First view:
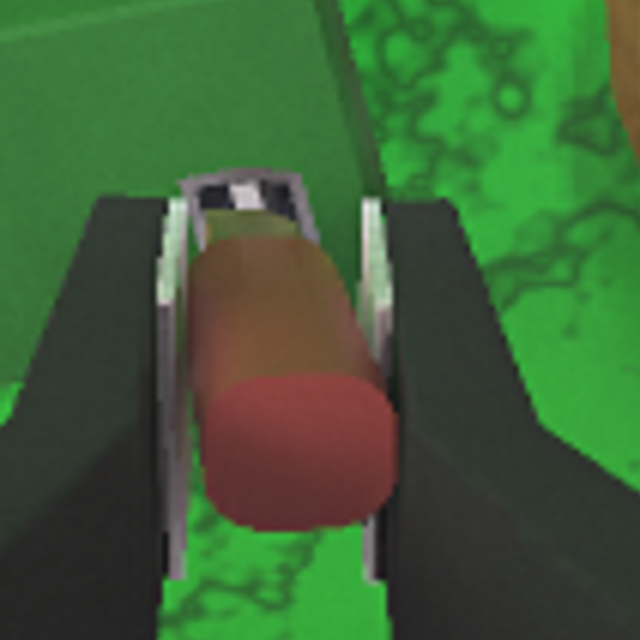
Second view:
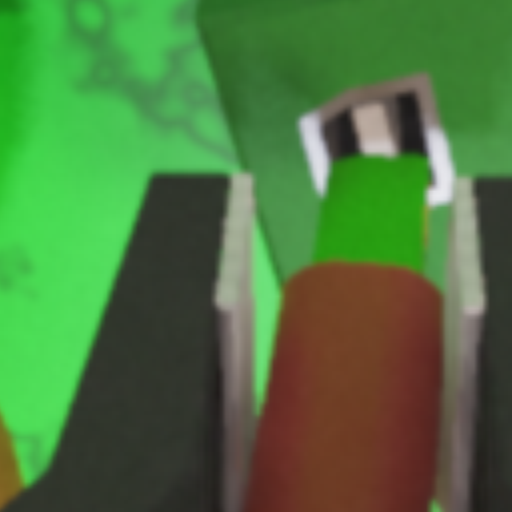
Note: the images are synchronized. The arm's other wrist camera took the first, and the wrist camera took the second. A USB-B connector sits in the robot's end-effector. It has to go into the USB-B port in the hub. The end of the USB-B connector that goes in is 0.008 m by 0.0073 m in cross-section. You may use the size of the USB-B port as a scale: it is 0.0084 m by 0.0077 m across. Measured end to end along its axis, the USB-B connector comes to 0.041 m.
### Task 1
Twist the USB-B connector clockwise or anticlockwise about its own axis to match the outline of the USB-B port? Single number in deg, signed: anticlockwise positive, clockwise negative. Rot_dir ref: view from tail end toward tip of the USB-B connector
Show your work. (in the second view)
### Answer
Across its tip, its midline runs from [327, 191] to [429, 197]
Matched to the USB-B port, that would run from [329, 200] to [428, 188]
So it's rolled about 14° clockwise
So: 14
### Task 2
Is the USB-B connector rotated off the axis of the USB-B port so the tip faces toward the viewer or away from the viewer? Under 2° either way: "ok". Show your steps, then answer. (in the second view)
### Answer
If it were straight, the USB-B connector would be seen about 30° from end-on
It's seen about 42° from end-on
Its tail end leans 42 - 30 = 12° away from the viewer, so its tip points toward the viewer
So: Toward
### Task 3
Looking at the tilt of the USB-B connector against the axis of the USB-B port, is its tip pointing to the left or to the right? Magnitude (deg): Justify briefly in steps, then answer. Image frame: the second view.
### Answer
Tip at [378, 194]
20 mm back along its center line: [352, 407]
If it were straight, that would be at [380, 358]
The difference has a component of 28.3 px to the left
At about 16.03 px/mm, that's 28.3 / 16.03 = 1.8 mm
Its tail end leans asin(1.8 / 20) = 5° that way, so its tip points to the right
So: 5° right
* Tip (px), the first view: [250, 254]
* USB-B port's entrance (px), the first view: [252, 221]
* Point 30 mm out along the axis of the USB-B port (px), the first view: [246, 418]
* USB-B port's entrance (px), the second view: [377, 150]
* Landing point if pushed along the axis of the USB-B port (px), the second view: [377, 152]
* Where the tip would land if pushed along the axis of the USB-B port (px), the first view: [251, 219]
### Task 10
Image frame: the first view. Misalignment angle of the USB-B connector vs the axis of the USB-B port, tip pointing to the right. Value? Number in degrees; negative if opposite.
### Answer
-4
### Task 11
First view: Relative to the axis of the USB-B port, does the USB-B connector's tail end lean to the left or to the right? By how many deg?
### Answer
4° right
